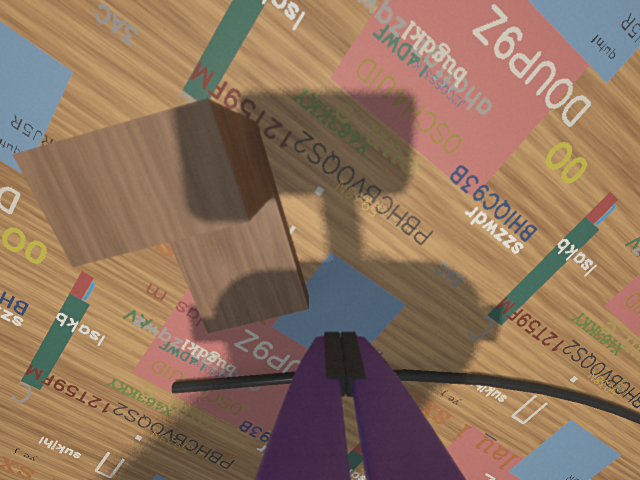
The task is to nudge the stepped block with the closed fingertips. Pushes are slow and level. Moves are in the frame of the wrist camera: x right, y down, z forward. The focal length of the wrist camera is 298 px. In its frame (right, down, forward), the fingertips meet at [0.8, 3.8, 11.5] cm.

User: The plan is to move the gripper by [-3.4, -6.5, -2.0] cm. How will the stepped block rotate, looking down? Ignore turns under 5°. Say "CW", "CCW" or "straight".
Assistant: CCW

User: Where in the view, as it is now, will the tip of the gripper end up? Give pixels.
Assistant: [237, 154]

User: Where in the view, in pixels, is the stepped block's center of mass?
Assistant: [205, 207]

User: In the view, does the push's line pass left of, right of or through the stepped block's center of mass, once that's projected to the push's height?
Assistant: Right of it
